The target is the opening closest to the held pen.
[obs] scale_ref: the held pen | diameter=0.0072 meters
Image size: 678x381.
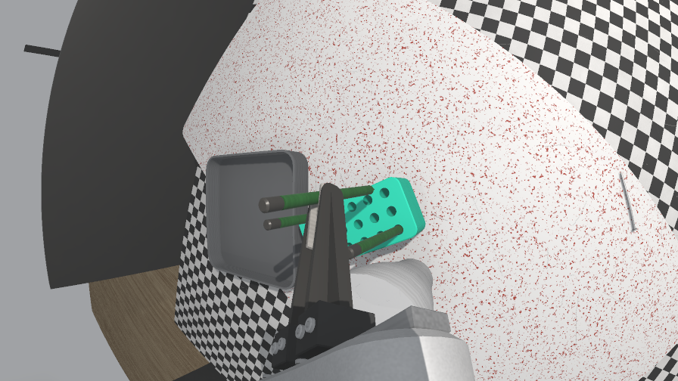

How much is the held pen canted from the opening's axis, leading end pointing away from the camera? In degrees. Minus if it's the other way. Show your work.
If it were straight, the held pen would be seen about 22° from end-on
It's seen about 25° from end-on
Its back end leans 25 - 22 = 3° further from the camera, so its leading end points nearer to the camera
Final answer: -3
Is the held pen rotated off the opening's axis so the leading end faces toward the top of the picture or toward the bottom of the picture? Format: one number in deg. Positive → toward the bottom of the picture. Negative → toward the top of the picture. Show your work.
Leading end at (374, 189)
50 mm back along its center line: (342, 193)
If it were straight, that would be at (345, 190)
The difference has a component of 3.6 px toward the bottom of the picture
At about 1.55 px/mm, that's 3.6 / 1.55 = 2.3 mm
Its back end leans asin(2.3 / 50) = 3° that way, so its leading end points toward the top of the picture
Final answer: -3
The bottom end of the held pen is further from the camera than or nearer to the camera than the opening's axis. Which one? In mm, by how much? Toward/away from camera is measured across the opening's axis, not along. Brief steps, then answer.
Leading end at (374, 189), opening at (384, 193)
Gap along the axis ≈ 16.3 mm
Pushed straight in, it lands at (381, 188)
Its miss has a component of 2.9 px further from the camera
Scale that way ≈ 1.11 px/mm
Offset = 2.9 / 1.11 = 2.6 mm
Final answer: 2.6 mm further
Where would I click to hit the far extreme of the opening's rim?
(379, 193)
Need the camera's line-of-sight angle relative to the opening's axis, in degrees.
20
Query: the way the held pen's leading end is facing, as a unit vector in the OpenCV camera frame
[0.52, -0.07, 0.85]
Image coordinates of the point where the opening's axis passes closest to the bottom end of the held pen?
(377, 193)
